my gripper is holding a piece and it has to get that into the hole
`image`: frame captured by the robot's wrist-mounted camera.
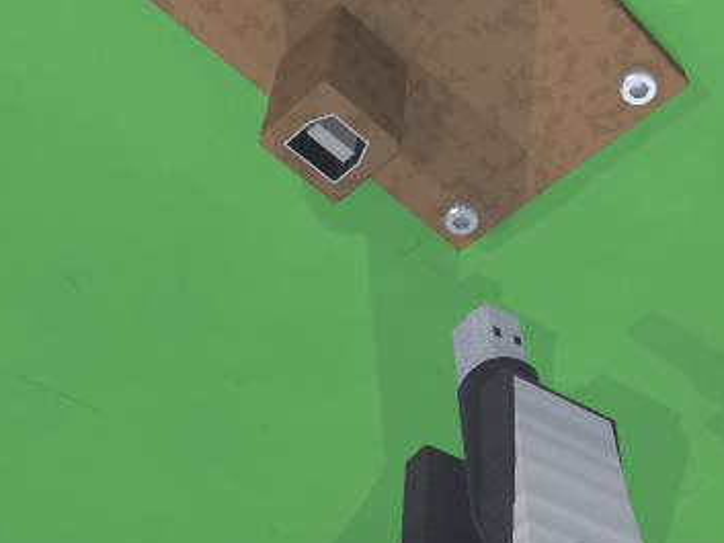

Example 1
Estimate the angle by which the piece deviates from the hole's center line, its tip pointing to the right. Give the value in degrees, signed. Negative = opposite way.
-5

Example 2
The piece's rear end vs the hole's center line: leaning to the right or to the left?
Right

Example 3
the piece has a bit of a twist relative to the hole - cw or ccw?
ccw

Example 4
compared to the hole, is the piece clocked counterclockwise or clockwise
counterclockwise

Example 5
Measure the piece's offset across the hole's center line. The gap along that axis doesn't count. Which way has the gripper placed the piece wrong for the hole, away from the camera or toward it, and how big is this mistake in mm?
Away from the camera, 28 mm.

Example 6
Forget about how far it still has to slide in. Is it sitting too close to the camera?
No
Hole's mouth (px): (330, 146)
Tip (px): (488, 324)
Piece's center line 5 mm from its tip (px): (491, 348)
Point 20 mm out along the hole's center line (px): (313, 245)
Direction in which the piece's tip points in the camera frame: [-0.10, -0.66, 0.75]
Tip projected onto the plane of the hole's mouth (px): (487, 314)
